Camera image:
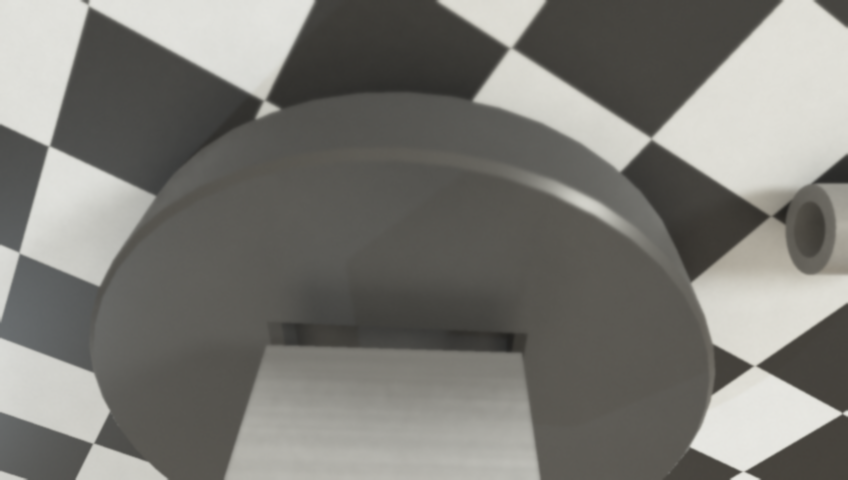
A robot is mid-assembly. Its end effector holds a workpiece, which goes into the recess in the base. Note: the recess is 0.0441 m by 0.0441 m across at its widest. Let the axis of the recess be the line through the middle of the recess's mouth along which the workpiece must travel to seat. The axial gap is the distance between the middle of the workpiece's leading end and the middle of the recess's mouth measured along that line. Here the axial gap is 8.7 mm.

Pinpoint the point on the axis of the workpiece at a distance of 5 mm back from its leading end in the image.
[393, 451]
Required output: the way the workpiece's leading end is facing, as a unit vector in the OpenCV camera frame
[0.02, -0.57, 0.82]
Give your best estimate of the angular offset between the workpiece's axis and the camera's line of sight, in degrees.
52°
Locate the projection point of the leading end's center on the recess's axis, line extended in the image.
[394, 446]
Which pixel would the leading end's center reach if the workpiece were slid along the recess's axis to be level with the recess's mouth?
[398, 392]
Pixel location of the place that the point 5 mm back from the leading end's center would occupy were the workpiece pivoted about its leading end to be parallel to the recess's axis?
[392, 452]
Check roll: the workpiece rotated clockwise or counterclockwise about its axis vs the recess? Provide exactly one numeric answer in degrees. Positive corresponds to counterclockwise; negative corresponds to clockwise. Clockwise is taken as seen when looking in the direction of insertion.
0
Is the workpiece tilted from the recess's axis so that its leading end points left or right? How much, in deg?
left, 1°
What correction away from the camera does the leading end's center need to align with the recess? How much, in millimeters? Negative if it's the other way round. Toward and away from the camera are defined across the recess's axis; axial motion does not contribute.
5.5
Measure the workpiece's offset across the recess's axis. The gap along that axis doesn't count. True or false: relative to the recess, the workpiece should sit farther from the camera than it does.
True
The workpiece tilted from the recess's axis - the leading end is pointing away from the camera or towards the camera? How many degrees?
away, 3°
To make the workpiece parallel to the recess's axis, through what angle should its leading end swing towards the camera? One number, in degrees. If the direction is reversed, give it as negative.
3
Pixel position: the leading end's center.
[394, 429]
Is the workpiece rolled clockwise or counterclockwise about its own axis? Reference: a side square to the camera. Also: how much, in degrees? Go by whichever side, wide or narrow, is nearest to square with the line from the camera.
counterclockwise, 3°
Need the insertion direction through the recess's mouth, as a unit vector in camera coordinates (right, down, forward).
[0.04, -0.61, 0.79]
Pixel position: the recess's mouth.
[397, 409]
